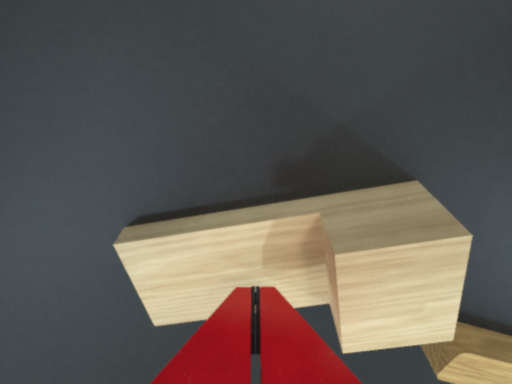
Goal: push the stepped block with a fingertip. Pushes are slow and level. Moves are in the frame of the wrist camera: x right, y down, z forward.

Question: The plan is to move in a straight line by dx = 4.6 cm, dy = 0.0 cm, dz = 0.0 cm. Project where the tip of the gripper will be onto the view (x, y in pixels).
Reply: [363, 295]

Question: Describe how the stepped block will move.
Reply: It slides along with almost no turn.
